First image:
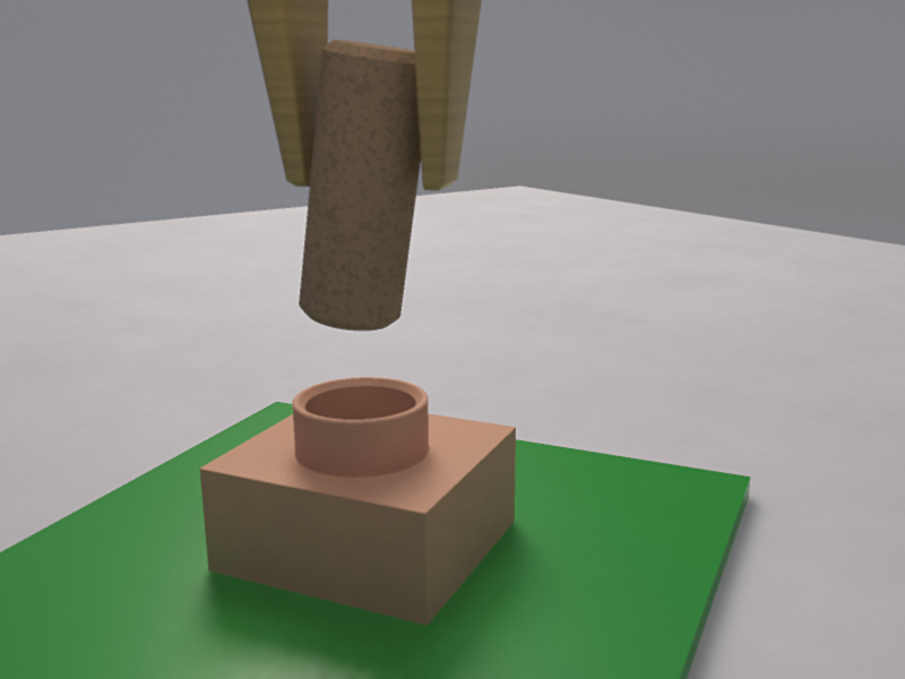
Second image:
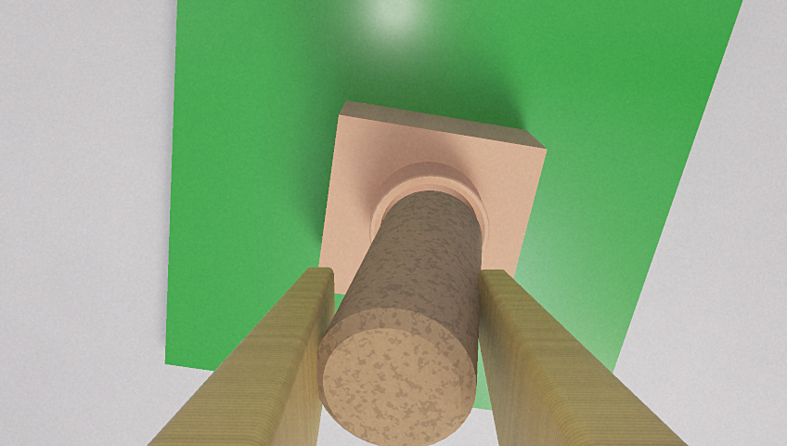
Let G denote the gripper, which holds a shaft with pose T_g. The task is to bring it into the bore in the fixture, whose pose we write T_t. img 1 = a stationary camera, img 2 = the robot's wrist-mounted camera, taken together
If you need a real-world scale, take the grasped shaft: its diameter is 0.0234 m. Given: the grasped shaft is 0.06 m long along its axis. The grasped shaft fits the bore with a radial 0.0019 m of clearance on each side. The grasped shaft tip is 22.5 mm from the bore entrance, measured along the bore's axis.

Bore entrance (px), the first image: (360, 397)
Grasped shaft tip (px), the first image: (349, 316)
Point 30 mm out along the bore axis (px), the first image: (356, 277)
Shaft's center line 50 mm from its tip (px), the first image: (374, 95)
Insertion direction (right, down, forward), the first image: [0.00, 0.96, 0.28]
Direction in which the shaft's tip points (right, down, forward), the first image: [-0.14, 0.94, 0.32]
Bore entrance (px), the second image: (429, 233)
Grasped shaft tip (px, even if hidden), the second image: (431, 236)
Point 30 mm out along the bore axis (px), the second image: (437, 281)
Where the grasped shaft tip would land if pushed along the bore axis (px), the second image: (426, 205)
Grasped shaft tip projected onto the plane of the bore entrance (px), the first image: (352, 409)
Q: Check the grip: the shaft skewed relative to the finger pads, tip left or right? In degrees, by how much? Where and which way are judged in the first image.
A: Left, 9°
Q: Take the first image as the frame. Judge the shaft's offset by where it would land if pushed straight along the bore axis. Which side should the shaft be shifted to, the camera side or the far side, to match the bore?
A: The far side, 7.8 mm.
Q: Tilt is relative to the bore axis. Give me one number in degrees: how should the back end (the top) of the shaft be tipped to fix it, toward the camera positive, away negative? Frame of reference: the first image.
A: -4°
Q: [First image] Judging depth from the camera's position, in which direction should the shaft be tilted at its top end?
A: Away from the camera's position
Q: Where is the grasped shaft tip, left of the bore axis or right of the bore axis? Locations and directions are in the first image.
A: Left
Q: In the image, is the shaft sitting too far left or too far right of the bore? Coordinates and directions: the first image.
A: Left
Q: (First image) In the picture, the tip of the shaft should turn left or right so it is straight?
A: right
